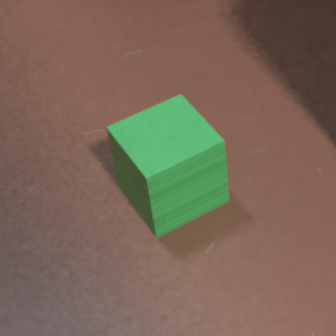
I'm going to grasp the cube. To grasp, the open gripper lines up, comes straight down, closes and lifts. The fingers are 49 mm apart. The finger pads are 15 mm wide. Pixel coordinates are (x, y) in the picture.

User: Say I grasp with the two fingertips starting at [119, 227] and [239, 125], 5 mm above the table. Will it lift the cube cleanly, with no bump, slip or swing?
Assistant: Yes.
